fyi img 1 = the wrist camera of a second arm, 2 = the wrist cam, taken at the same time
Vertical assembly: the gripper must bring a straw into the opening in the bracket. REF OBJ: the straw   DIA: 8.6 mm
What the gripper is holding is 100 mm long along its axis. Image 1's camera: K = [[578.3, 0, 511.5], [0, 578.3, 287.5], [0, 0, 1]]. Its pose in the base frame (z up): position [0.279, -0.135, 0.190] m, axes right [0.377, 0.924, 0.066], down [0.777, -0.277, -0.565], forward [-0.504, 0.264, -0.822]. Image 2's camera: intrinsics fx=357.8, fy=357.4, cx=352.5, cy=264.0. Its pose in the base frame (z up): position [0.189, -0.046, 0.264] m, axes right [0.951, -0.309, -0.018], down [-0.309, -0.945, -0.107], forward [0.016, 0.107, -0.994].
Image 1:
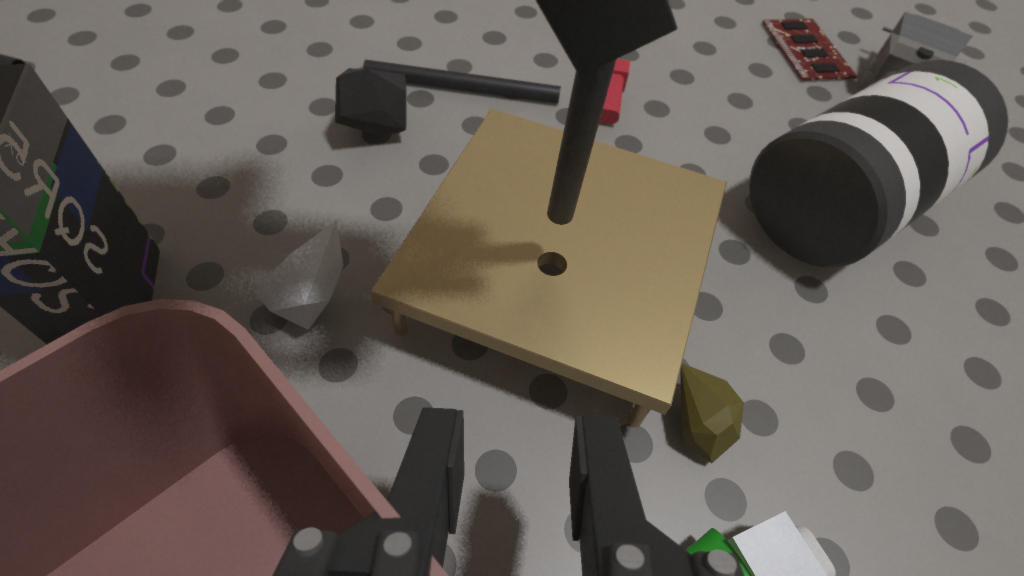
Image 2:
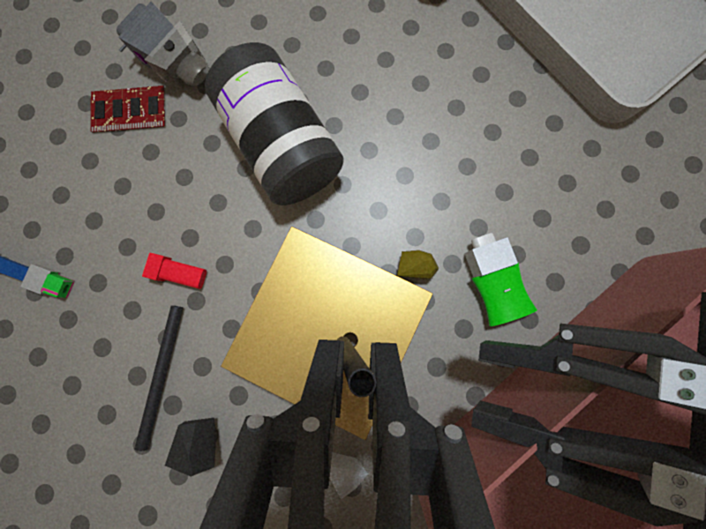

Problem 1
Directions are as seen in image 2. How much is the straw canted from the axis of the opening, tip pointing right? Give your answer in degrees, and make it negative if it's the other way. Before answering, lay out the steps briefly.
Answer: Tip at (342, 343)
50 mm back along its center line: (349, 357)
If it were straight, that would be at (337, 356)
The difference has a component of 11.8 px right
At about 2.25 px/mm, that's 11.8 / 2.25 = 5.2 mm
Its rear end leans asin(5.2 / 50) = 6° that way, so its tip points left
=> -6
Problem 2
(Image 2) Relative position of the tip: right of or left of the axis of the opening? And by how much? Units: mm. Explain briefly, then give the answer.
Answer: Tip at (342, 343), opening at (350, 340)
Gap along the axis ≈ 21.7 mm
Pushed straight in, it lands at (344, 339)
Its miss has a component of 5.7 px left
Scale that way ≈ 1.56 px/mm
Offset = 5.7 / 1.56 = 3.7 mm
=> Left, 3.7 mm
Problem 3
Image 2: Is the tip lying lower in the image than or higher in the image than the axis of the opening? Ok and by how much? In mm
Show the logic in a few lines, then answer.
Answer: Tip at (342, 343), opening at (350, 340)
Gap along the axis ≈ 21.7 mm
Pushed straight in, it lands at (344, 339)
Its miss has a component of 0.5 px up in the image
Scale that way ≈ 1.58 px/mm
Offset = 0.5 / 1.58 = 0.3 mm
=> Higher, 0.3 mm
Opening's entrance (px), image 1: (552, 263)
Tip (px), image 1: (560, 213)
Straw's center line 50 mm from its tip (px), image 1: (589, 93)
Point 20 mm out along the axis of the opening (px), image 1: (559, 226)
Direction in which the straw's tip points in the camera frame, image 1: [-0.07, 0.48, 0.88]
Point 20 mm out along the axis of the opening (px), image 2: (349, 343)
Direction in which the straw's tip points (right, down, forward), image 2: [-0.09, 0.10, 0.99]
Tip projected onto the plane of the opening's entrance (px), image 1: (552, 255)
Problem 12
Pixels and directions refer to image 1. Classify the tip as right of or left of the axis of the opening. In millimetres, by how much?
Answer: Left, 0.7 mm
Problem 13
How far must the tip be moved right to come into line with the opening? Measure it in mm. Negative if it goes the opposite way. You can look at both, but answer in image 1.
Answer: 0.7
